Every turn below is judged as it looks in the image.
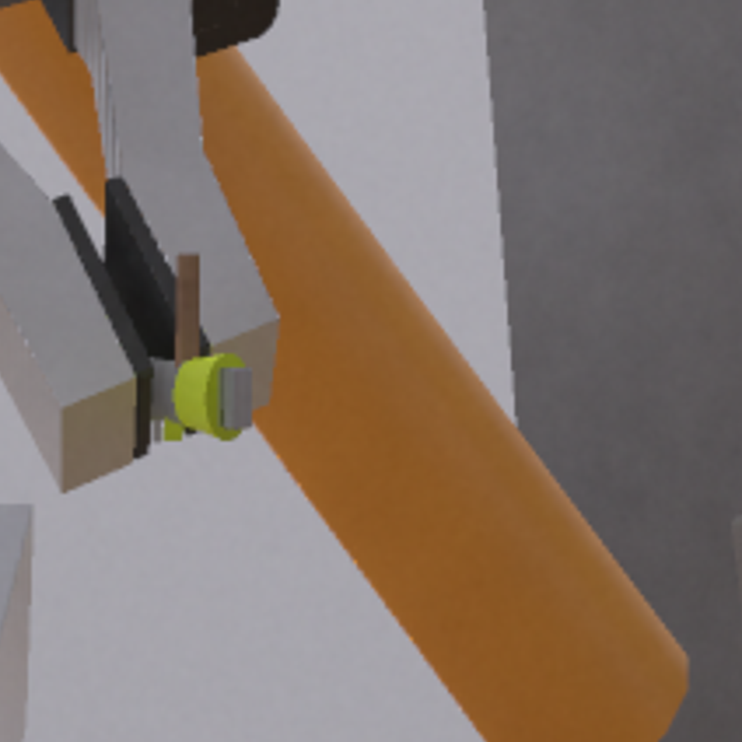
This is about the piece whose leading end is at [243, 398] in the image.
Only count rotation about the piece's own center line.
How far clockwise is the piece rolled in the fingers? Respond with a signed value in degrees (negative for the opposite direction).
19
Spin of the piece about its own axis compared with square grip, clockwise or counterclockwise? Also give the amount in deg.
clockwise, 19°
